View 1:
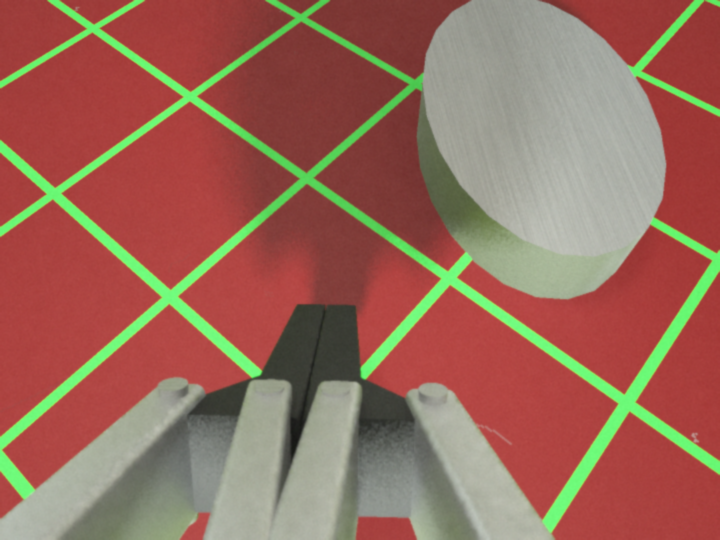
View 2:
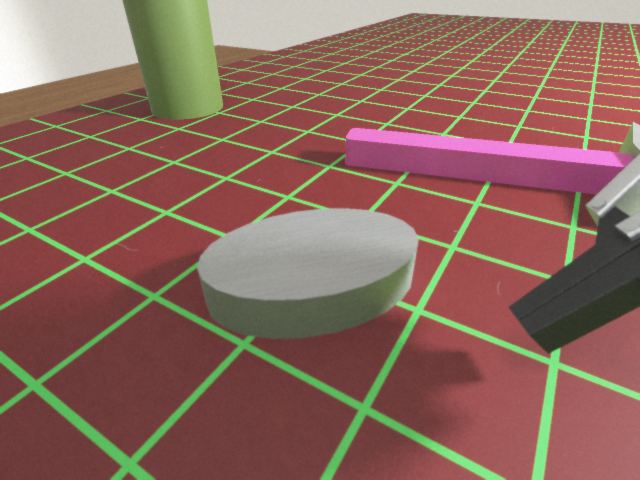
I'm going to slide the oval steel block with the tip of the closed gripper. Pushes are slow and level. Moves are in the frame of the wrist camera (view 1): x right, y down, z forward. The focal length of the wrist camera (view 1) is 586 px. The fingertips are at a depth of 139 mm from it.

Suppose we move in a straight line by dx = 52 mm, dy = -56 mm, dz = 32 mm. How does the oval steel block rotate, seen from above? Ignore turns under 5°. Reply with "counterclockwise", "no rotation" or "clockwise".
no rotation

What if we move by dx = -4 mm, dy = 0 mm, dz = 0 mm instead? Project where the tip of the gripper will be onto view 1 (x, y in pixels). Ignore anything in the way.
(311, 339)
